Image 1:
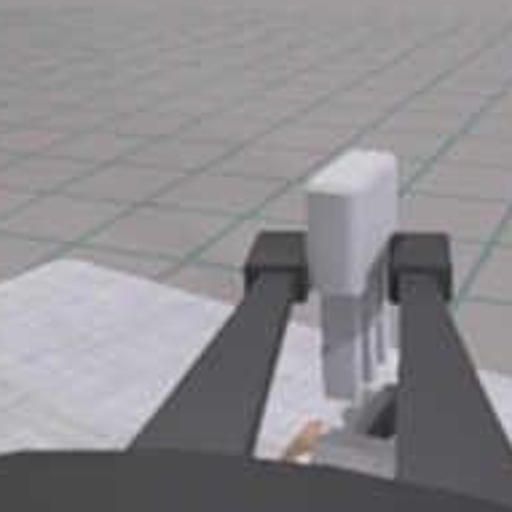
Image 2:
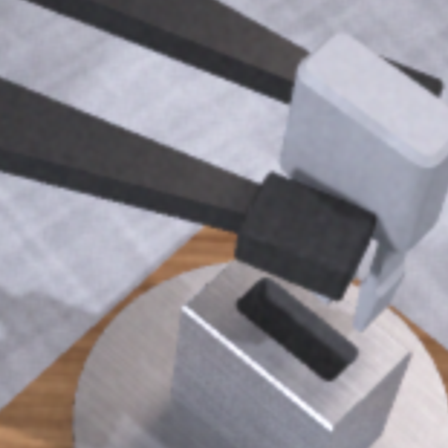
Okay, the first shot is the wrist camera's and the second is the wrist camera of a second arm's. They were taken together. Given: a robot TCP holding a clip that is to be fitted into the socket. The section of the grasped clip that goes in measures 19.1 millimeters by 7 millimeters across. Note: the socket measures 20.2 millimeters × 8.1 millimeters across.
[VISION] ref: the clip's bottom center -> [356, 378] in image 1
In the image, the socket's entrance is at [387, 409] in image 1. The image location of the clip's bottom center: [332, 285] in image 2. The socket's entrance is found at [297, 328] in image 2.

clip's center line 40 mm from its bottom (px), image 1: [352, 175]
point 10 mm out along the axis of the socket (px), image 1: [387, 363]
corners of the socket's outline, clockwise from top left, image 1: [385, 381], [424, 387], [390, 440], [348, 432]
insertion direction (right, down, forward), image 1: [-0.01, 0.96, 0.29]
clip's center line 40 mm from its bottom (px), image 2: [382, 101]
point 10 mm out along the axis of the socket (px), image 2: [306, 290]
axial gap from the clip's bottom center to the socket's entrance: 5.3 mm
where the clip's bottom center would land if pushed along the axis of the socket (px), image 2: [326, 305]
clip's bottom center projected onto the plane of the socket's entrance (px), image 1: [357, 402]
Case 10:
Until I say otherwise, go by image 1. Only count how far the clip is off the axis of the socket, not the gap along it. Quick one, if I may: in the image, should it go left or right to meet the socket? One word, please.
right
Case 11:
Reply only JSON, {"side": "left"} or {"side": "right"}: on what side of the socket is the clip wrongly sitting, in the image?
{"side": "left"}
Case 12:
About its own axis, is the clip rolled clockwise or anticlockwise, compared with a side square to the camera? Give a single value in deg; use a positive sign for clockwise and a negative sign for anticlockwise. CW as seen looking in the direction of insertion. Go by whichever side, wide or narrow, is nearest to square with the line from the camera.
20
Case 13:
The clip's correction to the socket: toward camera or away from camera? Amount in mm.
Toward camera, 2.8 mm.
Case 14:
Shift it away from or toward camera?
Toward
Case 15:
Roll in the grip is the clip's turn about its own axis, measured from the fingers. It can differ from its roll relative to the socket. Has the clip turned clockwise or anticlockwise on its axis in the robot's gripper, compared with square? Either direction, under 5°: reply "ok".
clockwise
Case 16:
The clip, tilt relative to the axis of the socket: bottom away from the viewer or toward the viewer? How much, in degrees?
0°
